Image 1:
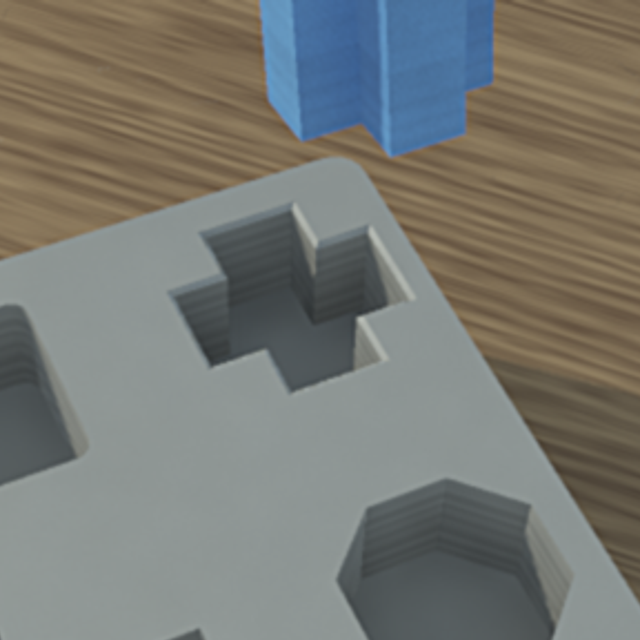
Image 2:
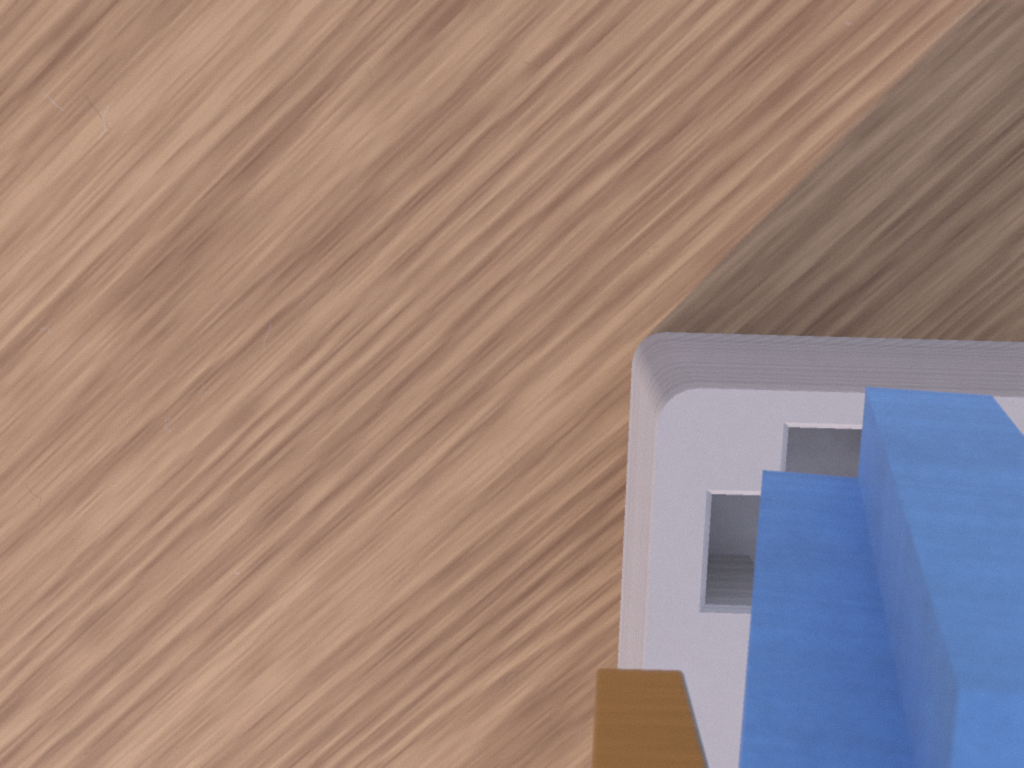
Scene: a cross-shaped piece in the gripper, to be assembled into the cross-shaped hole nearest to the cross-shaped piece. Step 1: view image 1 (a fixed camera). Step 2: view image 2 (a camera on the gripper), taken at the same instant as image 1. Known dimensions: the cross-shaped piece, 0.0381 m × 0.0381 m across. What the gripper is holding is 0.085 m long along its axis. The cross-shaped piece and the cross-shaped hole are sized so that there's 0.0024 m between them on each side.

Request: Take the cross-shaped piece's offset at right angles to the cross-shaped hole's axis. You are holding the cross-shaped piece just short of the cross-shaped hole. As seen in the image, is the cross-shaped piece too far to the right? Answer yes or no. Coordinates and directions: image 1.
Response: Yes

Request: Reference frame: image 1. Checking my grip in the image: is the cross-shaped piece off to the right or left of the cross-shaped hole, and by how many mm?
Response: Right, 15.3 mm

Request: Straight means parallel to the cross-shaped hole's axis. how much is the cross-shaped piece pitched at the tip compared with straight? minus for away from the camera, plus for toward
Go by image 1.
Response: +10.7°

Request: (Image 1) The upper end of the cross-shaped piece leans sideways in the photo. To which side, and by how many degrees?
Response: Left, 4.8°

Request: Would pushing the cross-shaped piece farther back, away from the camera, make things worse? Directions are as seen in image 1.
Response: Yes
